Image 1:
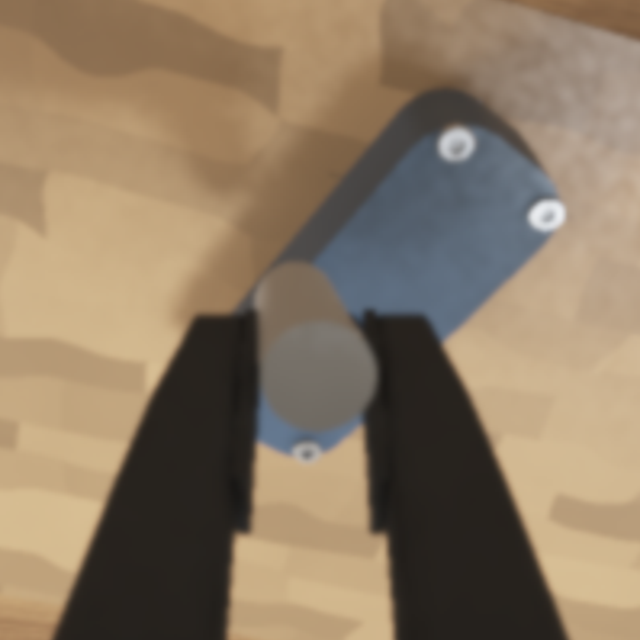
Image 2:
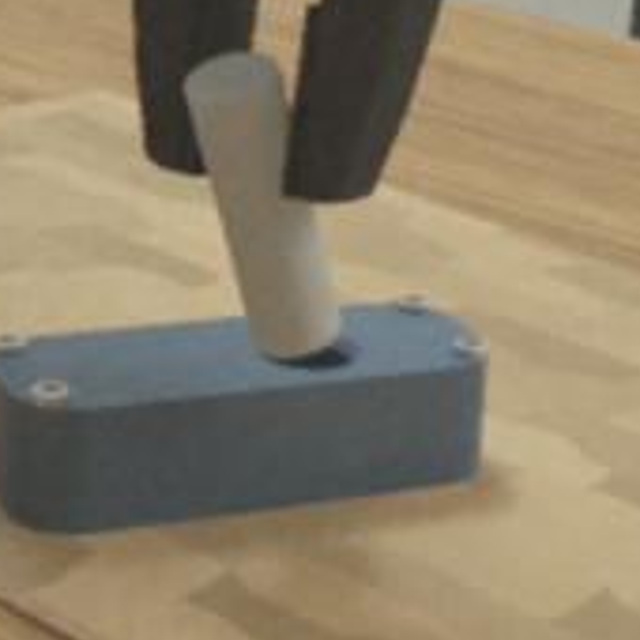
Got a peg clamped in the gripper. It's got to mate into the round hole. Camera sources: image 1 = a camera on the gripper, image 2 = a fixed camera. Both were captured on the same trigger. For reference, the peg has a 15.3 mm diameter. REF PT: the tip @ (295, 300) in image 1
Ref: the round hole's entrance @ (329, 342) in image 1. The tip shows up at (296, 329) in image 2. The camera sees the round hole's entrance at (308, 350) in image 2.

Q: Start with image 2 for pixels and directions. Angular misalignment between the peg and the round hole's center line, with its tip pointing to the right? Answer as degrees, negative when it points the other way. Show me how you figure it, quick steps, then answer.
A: Tip at (296, 329)
30 mm back along its center line: (258, 180)
If it were straight, that would be at (305, 156)
The difference has a component of 44.7 px to the left
At about 6.22 px/mm, that's 44.7 / 6.22 = 7.2 mm
Its tail end leans asin(7.2 / 30) = 14° that way, so its tip points to the right
=> 14
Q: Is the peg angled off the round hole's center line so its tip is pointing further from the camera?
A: yes
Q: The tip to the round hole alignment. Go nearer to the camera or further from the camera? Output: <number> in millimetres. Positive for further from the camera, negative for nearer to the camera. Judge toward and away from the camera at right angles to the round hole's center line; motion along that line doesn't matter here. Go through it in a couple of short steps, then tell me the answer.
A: Image 2: tip at (296, 329), round hole at (308, 350)
Image 1: tip at (295, 300), round hole at (329, 342)
Let g be the gap along the axis, d the offset away from image 2's camera, and s the offset to the right in image 2
s ≈ -2.2 mm
In image 2 it looks 3.4 mm out along the axis: 0.94 g + 0.35 d = 3.4
In image 1 it looks -8.2 mm out along the axis: 0.58 g + 0.73 d + 0.36 s = -8.2
Solving: g = 10.5 mm, d = -18.5 mm
=> 18.5
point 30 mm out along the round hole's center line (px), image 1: (333, 436)
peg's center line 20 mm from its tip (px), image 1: (302, 325)
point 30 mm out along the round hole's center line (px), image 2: (316, 187)
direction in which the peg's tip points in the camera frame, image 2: [0.16, 0.79, 0.60]
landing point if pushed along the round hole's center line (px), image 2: (293, 388)
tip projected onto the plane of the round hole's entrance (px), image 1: (296, 272)
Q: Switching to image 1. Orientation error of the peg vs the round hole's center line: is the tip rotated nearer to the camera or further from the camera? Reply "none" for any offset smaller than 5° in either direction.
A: further
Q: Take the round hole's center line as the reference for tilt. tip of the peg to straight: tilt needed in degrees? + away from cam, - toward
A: -20°
